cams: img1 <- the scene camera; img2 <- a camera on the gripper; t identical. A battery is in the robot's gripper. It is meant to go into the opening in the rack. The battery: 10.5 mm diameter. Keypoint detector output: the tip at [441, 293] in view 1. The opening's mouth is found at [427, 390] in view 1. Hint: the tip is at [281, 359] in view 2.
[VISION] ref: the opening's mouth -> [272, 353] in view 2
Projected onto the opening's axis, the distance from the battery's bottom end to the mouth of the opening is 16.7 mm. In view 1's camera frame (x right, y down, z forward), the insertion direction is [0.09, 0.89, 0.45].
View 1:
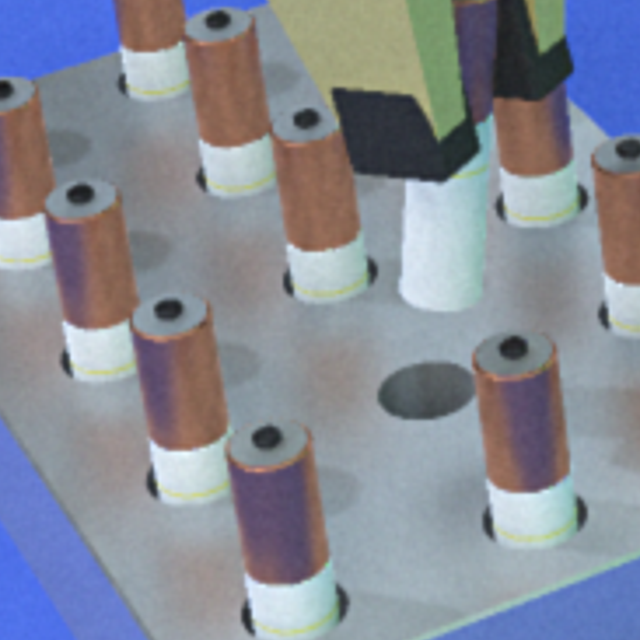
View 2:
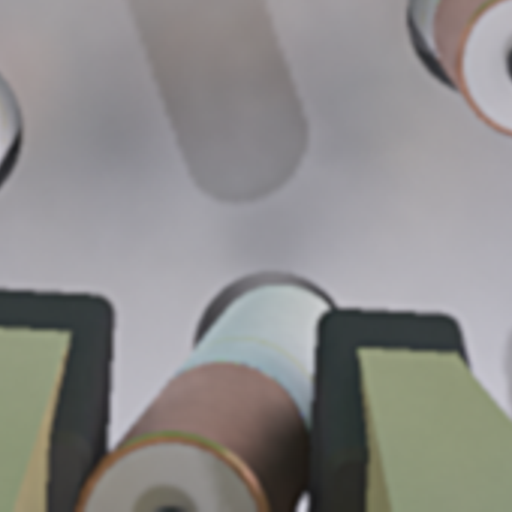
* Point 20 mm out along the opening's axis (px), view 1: [409, 263]
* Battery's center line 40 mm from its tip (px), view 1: [456, 12]
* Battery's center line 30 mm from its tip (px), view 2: [216, 468]
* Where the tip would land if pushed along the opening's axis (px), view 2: [277, 295]
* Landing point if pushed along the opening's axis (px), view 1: [455, 400]

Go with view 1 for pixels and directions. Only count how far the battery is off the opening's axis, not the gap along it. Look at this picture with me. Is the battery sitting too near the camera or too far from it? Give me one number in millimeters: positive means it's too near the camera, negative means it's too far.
+3 mm

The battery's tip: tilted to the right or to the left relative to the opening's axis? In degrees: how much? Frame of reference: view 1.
Left, 9°

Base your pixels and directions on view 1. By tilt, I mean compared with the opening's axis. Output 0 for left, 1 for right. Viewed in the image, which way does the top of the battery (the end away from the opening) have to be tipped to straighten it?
0

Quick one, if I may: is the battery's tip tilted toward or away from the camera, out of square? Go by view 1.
Toward

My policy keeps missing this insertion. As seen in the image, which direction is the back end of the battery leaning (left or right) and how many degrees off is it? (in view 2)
Left, 8 degrees

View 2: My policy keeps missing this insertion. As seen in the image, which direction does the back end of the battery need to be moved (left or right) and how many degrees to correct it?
Right, 8 degrees

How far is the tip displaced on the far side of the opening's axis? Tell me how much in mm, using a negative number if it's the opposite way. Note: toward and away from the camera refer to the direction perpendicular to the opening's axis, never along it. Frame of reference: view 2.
-5

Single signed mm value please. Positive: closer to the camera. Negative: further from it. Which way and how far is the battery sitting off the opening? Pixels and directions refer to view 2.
5
